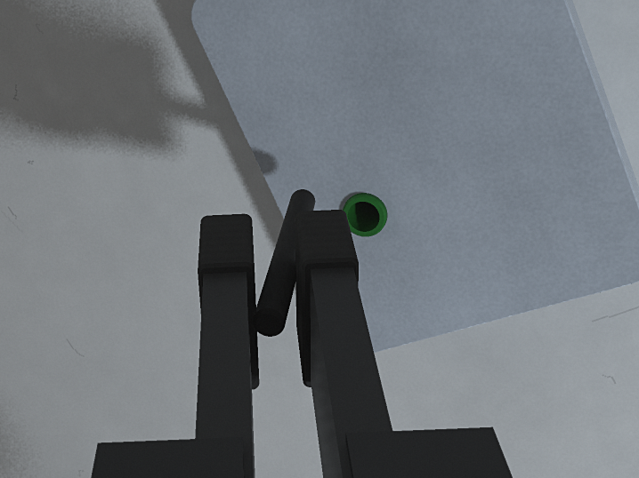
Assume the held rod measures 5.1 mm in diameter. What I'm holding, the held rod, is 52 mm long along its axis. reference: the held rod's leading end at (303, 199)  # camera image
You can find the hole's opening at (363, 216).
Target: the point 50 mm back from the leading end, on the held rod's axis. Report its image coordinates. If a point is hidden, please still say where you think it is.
(269, 318)

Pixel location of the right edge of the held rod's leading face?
(312, 200)

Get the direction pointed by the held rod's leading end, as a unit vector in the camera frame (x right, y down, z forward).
[0.17, -0.45, 0.88]

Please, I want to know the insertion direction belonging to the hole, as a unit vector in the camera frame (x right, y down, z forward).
[0.33, -0.41, 0.85]

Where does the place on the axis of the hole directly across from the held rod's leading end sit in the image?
(351, 236)

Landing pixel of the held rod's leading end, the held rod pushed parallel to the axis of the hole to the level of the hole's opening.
(317, 181)

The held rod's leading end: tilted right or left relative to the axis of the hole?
Left

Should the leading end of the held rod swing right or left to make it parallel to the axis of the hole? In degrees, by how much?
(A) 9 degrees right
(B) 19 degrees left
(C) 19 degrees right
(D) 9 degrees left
A

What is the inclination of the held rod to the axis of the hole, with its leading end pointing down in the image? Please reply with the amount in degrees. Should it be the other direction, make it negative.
-1

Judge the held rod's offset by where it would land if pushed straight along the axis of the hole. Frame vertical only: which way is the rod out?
Toward the top

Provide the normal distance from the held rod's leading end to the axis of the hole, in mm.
12.6 mm
